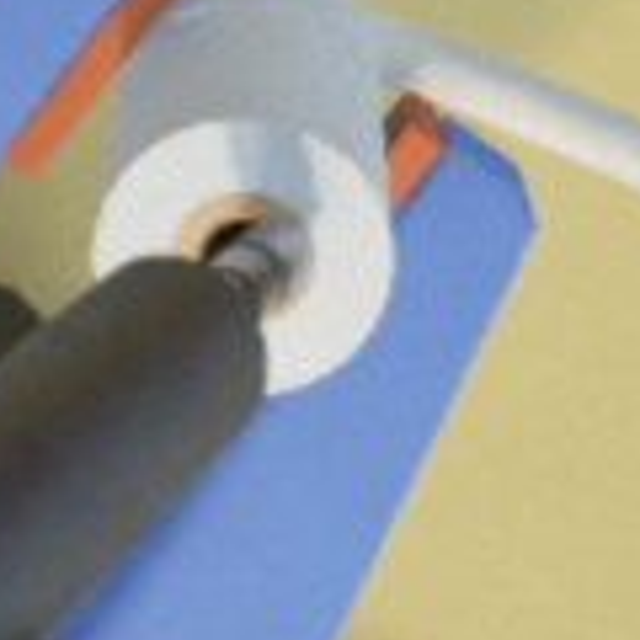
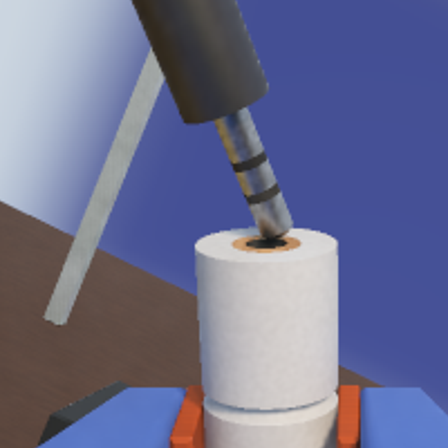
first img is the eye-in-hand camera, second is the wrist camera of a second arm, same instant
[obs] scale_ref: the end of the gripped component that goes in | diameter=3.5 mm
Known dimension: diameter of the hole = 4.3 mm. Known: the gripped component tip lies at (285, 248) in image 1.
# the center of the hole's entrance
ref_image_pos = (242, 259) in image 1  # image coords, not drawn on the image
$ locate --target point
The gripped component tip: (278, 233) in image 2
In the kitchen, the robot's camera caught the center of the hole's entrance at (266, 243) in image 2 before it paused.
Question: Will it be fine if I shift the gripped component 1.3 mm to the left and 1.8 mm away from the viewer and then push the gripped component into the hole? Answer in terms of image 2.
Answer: Not yet. That move goes the wrong way. Tilt the gripped component's rear end 19.8° to the right and 6.9° away from the viewer, pivoting on its tip. Move the gripped component 1.3 mm to the left and 1.8 mm toward the viewer. Then slide it straight in.
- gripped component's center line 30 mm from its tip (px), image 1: (14, 500)
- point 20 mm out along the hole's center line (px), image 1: (236, 470)
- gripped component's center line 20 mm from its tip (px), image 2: (201, 43)
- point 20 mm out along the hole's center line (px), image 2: (260, 34)
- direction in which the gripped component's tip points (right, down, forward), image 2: [0.33, 0.81, 0.48]
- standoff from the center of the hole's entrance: 0.6 mm
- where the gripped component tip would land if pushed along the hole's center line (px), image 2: (278, 239)
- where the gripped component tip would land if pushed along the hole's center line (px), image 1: (285, 242)

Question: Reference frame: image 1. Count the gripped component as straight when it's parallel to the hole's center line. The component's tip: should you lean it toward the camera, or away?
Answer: toward

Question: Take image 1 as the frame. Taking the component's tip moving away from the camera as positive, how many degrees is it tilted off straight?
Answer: 5.0°
